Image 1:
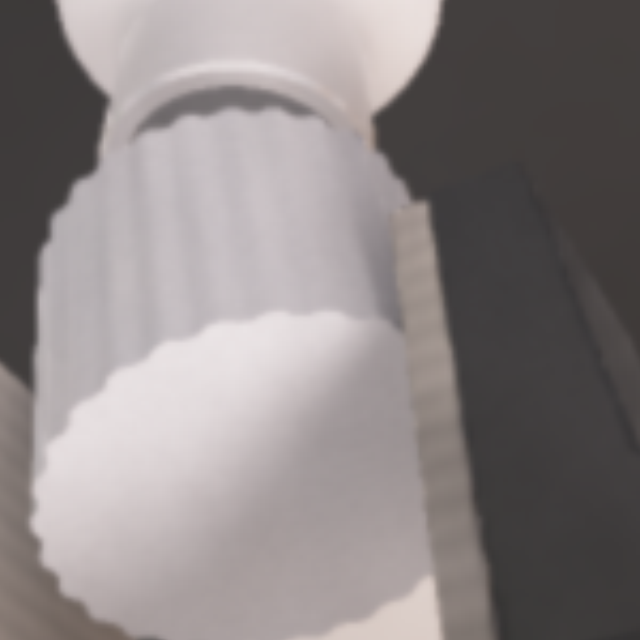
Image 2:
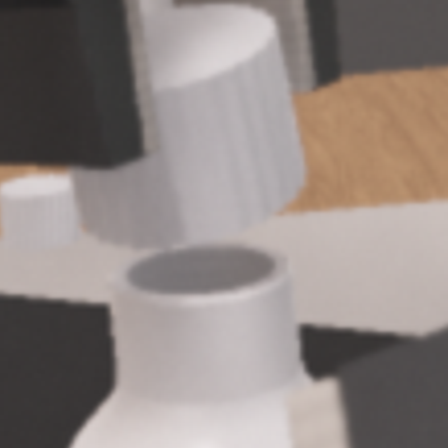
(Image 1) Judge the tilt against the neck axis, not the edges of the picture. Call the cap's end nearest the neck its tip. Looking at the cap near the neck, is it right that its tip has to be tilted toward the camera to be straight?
Yes

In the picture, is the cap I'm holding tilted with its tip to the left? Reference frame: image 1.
Yes

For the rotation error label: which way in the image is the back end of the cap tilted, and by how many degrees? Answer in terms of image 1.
Right, 9.8°
